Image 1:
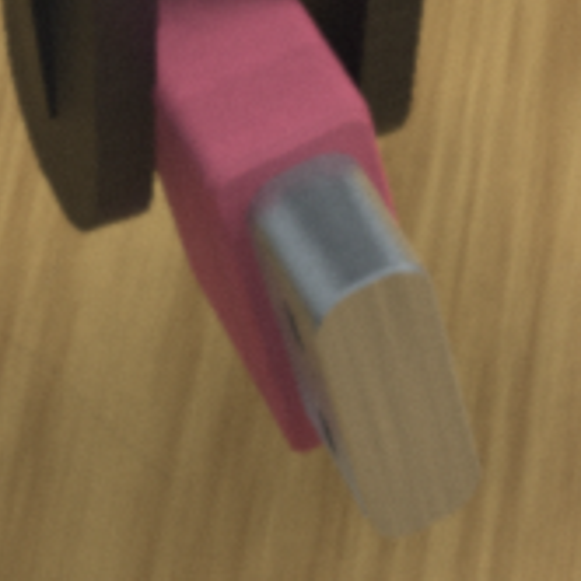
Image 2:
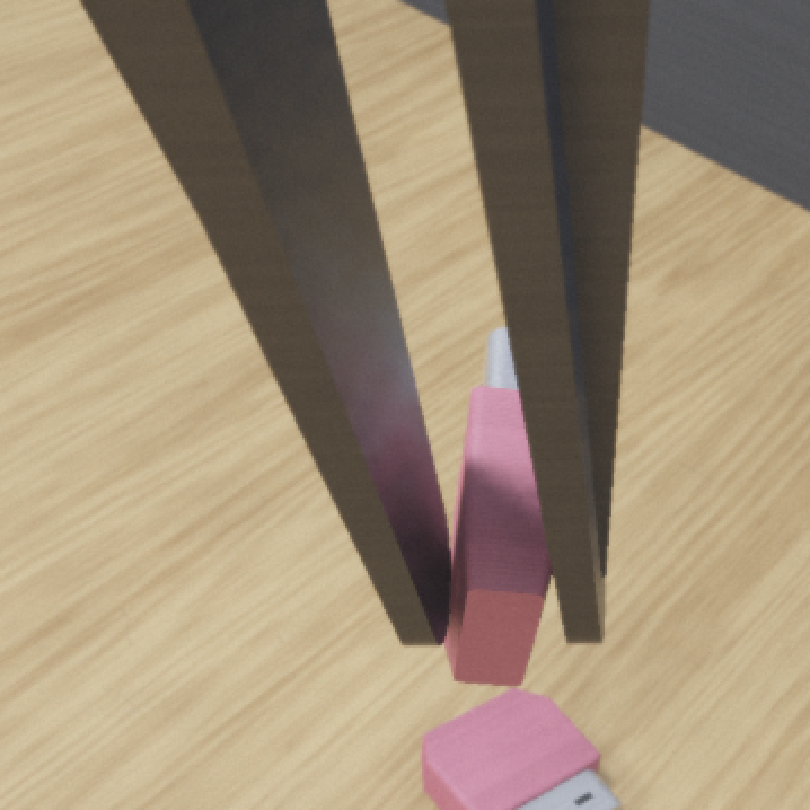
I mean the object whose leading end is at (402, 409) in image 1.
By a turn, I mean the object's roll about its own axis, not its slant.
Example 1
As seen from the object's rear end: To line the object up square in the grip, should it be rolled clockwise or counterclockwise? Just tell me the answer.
counterclockwise
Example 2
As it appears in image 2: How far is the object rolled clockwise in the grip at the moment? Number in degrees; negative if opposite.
12
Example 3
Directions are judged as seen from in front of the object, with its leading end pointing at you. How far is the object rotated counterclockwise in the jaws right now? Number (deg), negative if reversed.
12
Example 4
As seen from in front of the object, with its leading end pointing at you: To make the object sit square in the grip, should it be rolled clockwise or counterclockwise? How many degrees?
clockwise, 12°
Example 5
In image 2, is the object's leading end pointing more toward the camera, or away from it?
away
